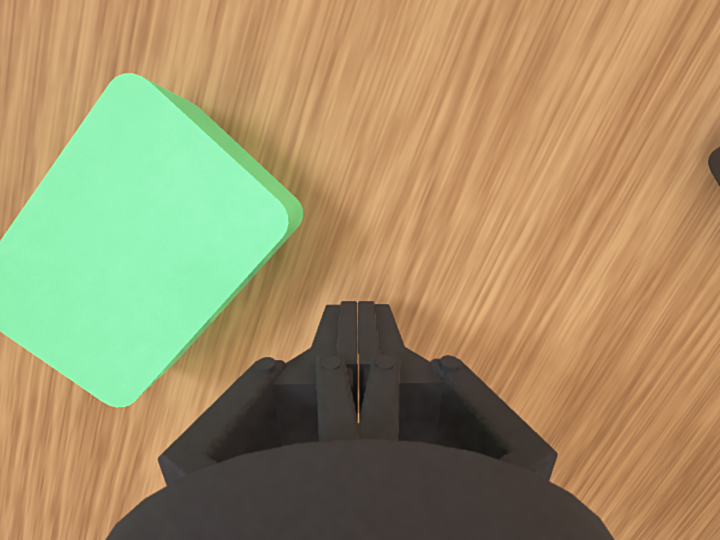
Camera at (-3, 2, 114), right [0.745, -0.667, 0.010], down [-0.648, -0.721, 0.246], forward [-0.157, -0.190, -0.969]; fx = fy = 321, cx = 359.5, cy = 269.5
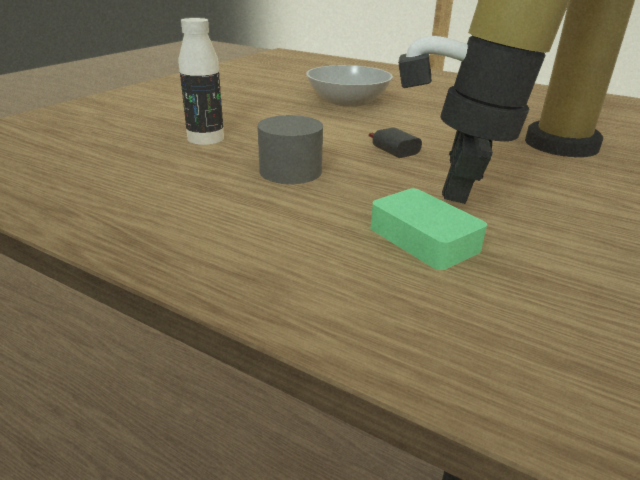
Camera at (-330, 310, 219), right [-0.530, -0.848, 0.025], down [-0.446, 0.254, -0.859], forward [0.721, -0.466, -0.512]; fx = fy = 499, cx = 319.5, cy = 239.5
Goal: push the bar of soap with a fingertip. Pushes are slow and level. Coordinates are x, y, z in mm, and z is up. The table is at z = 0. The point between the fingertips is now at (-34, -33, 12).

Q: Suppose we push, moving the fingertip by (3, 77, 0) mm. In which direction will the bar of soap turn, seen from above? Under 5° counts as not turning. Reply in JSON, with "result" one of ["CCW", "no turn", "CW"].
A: {"result": "CCW"}

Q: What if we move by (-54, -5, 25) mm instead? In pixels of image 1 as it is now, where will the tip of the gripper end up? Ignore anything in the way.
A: (233, 491)
